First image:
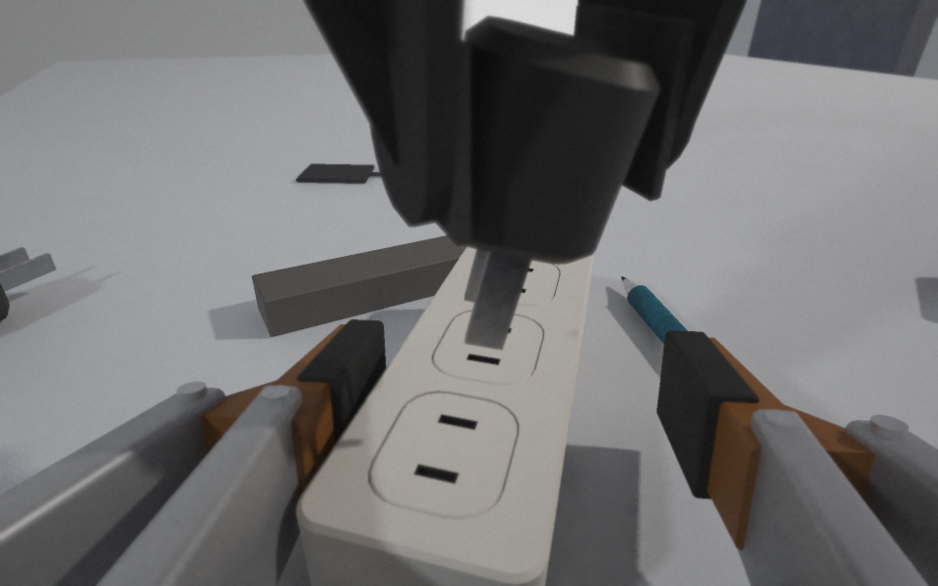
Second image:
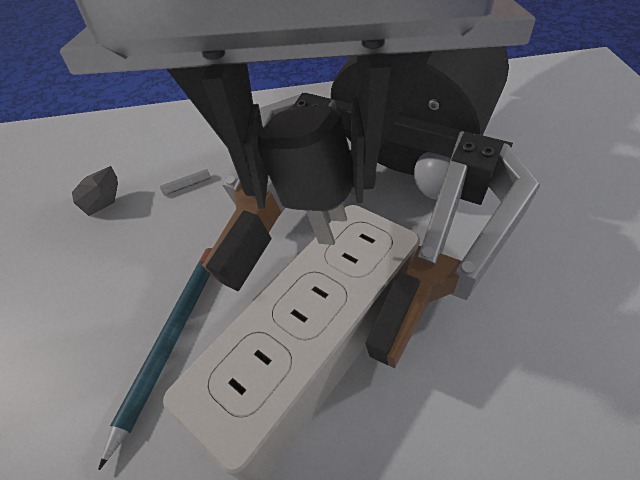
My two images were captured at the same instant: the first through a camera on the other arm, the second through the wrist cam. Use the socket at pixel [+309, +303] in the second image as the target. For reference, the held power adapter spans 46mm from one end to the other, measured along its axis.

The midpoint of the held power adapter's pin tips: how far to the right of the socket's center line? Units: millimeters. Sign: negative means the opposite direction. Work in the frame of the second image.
14.1
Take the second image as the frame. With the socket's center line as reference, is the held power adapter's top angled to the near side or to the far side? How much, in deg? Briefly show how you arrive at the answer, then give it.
If it were straight, the held power adapter would be seen about 41° from end-on
It's seen about 50° from end-on
Its top leans 50 - 41 = 9° to the far side, so its tip points to the near side
Final answer: Far side, 9°
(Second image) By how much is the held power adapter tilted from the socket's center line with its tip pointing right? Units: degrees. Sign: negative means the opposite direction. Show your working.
Tip at (333, 231)
30 mm back along its center line: (310, 165)
If it were straight, that would be at (325, 170)
The difference has a component of 13.4 px left
At about 3.1 px/mm, that's 13.4 / 3.1 = 4.3 mm
Its top leans asin(4.3 / 30) = 8° that way, so its tip points right
Final answer: 8
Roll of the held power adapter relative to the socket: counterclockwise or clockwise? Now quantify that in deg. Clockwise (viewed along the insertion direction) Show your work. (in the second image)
Across its tip, its midline runs from (326, 231) to (341, 232)
Matched to the socket, that would run from (327, 229) to (340, 234)
So it's rolled about 16° counterclockwise
Final answer: Counterclockwise, 16°
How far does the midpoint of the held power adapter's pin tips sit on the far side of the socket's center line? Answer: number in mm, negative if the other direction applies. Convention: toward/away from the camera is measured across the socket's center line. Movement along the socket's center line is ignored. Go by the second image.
17.0
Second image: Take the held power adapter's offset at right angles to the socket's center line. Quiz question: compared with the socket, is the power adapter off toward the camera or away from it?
Away from it
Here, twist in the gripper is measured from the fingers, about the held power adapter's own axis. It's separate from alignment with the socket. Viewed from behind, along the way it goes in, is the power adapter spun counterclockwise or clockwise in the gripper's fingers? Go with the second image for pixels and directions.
clockwise
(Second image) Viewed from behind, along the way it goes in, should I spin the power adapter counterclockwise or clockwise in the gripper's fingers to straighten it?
counterclockwise
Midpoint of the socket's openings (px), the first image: (490, 343)
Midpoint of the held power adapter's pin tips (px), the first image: (481, 322)
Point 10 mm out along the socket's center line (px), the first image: (491, 305)
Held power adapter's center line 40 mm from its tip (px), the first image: (550, 85)
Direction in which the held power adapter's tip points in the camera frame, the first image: [-0.22, 0.82, 0.52]
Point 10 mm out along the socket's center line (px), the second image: (306, 289)
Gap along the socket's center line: 19.3 mm
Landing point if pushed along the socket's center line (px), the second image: (337, 262)
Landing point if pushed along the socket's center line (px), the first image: (478, 408)
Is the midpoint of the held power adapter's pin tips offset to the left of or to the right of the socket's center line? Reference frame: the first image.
Left
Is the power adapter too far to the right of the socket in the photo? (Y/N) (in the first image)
N
